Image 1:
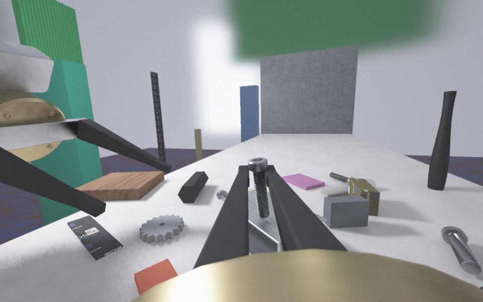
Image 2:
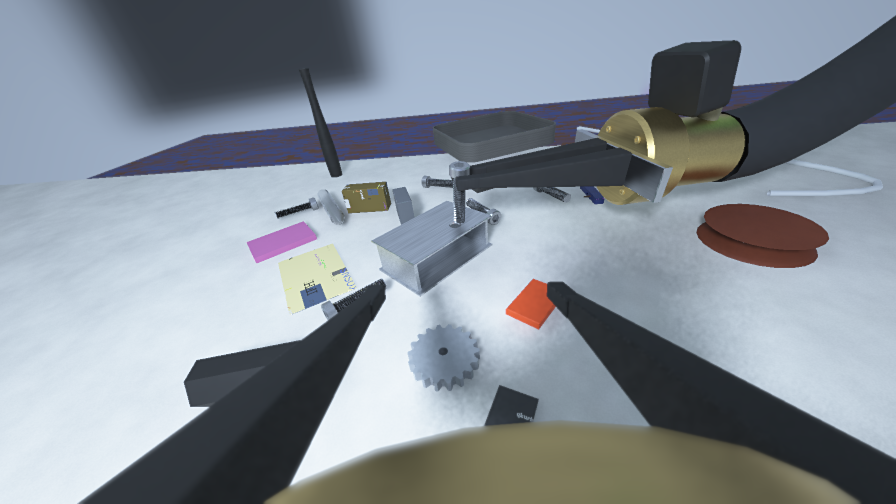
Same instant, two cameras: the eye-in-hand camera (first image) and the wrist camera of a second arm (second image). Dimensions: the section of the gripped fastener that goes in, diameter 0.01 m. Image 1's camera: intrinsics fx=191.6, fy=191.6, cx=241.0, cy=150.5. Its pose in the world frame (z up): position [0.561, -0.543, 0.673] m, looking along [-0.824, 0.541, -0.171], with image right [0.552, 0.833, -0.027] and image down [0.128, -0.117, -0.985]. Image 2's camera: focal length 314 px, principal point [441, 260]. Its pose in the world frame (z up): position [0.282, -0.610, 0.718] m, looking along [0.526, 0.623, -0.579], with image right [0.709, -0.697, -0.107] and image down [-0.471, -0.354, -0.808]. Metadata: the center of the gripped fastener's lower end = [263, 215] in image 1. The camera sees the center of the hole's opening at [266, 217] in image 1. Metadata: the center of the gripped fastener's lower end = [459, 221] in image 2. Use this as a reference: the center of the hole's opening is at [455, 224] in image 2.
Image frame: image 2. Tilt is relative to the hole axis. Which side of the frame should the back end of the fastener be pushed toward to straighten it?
Left
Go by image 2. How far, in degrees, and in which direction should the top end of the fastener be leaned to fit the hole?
4° to the left
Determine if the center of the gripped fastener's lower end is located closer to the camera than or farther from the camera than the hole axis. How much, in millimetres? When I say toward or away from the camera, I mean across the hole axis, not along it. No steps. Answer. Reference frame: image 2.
closer, 1.9 mm
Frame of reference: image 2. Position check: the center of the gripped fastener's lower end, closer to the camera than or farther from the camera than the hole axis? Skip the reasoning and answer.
closer
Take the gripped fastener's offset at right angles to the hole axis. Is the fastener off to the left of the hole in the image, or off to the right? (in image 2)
It's off to the right.
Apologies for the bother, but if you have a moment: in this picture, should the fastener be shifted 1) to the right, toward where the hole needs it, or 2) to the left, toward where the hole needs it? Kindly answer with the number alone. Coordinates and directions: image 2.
2
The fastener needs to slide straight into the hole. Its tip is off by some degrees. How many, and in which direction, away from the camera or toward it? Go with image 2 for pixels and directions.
5 degrees, away from the camera.
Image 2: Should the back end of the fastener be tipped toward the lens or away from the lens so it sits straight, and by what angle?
Away from the lens, 5°
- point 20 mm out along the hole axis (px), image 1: [266, 196]
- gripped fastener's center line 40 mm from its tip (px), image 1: [258, 170]
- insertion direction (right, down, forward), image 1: [0.03, 0.98, 0.17]
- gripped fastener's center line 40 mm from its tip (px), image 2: [459, 176]
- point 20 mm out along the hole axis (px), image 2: [453, 203]
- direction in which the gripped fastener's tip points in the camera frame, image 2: [0.03, 0.76, 0.65]
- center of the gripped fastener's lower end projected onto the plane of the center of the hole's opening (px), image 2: [459, 225]
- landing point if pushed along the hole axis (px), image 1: [263, 219]
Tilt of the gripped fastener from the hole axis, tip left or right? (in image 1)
right
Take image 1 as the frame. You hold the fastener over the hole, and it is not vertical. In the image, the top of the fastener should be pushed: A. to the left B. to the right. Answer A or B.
B
